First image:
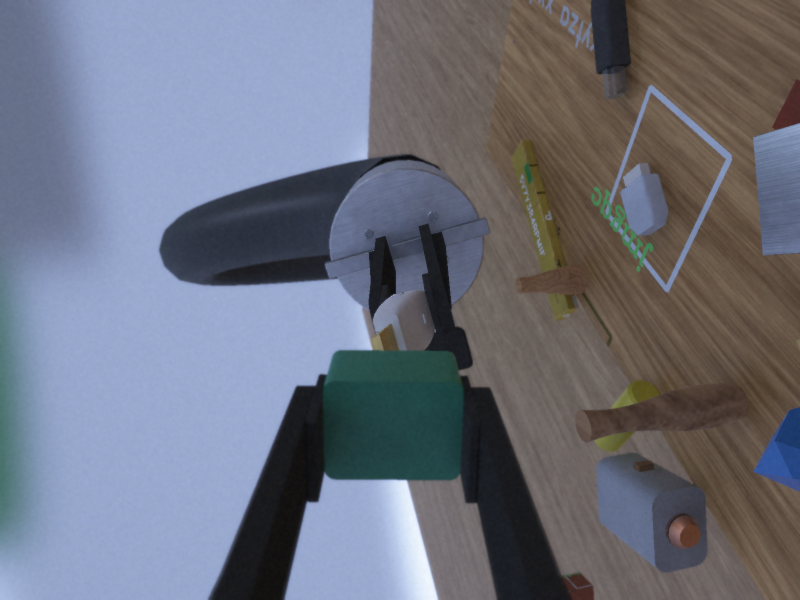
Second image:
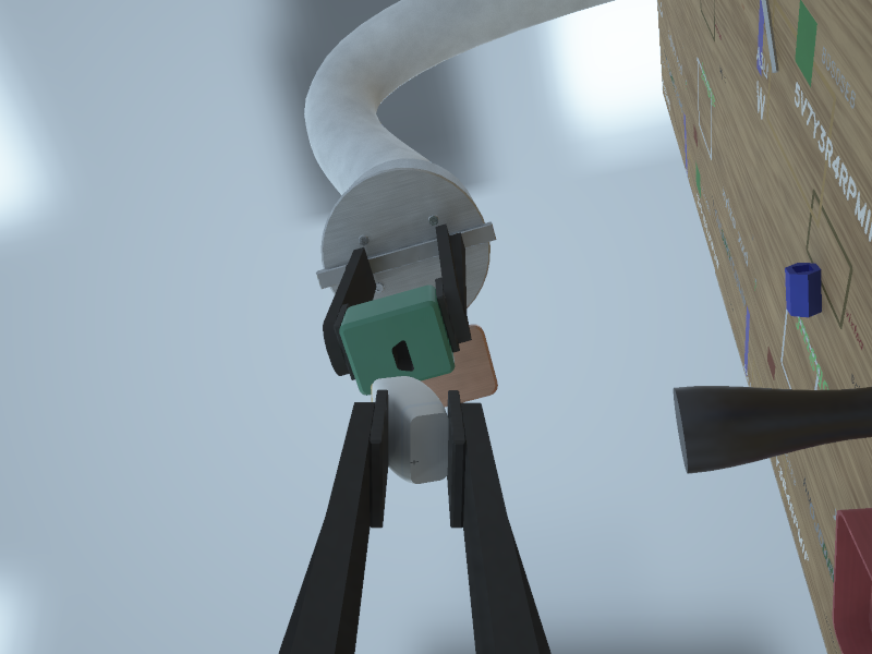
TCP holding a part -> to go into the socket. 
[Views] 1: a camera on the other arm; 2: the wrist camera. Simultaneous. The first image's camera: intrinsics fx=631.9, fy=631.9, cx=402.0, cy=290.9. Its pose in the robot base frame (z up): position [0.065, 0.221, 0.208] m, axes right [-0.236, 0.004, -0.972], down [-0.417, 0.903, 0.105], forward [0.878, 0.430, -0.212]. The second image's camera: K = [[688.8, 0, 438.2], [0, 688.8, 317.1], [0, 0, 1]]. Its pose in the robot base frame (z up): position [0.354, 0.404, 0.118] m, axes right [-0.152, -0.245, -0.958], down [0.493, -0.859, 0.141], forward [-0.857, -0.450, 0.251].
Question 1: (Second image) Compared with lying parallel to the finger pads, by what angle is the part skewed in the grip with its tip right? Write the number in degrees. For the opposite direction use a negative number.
-20
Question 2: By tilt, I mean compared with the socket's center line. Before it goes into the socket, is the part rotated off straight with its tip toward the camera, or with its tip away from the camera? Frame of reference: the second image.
It's rotated with its tip away from the camera.
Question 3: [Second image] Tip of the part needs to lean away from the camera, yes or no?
No
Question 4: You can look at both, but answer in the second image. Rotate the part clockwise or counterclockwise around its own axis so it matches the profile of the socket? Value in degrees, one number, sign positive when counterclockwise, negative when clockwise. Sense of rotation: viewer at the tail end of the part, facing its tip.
17
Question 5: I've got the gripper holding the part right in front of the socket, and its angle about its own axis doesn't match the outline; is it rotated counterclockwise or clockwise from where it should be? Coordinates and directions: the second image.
It's rotated 17° clockwise from where it should be.
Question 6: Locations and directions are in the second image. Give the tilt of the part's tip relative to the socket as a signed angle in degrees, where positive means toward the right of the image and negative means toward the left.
-19°
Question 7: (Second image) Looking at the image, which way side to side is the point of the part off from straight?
Left
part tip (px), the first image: x=377, y=349
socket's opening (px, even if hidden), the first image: x=396, y=384
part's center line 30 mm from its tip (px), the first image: x=412, y=318
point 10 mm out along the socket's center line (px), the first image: x=396, y=368
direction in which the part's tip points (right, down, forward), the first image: [-0.34, 0.26, -0.90]
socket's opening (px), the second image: x=402, y=357
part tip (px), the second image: x=377, y=395
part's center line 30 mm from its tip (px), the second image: x=418, y=436
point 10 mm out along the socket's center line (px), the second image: x=401, y=369
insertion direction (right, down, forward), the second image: [-0.02, -0.29, 0.96]
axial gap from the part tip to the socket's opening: 28 mm
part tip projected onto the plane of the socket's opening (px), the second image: x=383, y=357
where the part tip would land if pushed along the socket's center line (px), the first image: x=374, y=389
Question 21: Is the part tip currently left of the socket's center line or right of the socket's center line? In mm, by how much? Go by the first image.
left, 5 mm
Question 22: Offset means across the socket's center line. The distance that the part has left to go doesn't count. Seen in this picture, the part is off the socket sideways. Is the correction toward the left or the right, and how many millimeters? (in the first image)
Toward the right, 5 mm
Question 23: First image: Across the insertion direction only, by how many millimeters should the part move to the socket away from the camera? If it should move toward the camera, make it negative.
-2 mm
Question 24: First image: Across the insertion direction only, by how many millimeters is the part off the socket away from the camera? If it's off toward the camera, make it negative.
+2 mm
